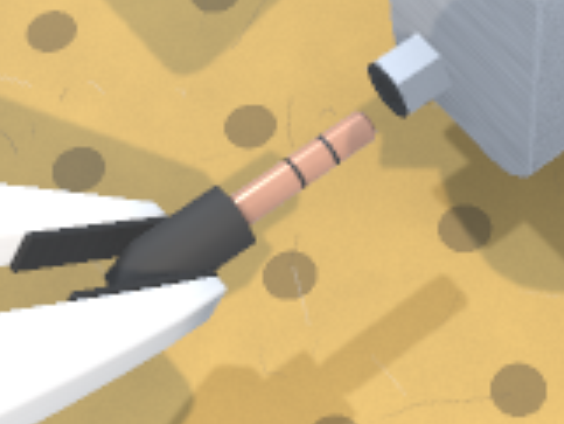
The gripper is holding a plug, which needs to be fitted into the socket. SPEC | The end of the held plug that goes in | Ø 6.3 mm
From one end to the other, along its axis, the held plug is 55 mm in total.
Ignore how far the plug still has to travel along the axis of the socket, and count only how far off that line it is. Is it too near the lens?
Yes
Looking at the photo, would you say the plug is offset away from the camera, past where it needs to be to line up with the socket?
No
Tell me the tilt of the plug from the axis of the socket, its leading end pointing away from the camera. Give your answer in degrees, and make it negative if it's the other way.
0
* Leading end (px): [368, 122]
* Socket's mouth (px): [387, 90]
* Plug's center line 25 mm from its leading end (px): [257, 198]
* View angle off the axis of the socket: 73°
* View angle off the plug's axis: 74°
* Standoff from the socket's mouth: 9.0 mm
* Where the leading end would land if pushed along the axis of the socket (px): [406, 96]
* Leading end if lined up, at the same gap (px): [350, 116]
